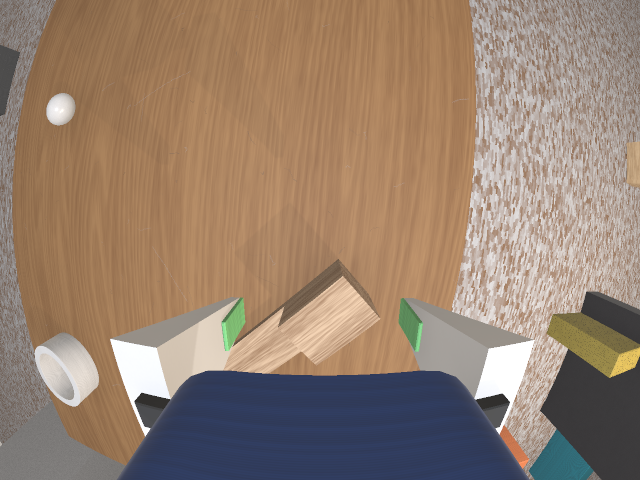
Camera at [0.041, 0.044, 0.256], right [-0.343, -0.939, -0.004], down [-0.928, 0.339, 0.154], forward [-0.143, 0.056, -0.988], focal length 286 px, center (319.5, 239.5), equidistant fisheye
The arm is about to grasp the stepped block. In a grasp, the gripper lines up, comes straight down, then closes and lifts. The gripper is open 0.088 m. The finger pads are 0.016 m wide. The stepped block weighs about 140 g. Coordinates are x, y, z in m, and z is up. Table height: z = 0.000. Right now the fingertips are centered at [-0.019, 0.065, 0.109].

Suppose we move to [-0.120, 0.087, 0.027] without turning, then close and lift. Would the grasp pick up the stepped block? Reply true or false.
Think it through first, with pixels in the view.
Open fingertips: [290, 374] and [381, 373]
Their height above the table: 0.027 m
Way in: clear.
Between the pads: nothing. They close 0.024 m to the side of it.
Answer: false

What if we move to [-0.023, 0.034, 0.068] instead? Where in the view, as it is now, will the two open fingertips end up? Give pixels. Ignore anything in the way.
[302, 279] and [426, 278]

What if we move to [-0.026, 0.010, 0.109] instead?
[341, 290] and [483, 286]
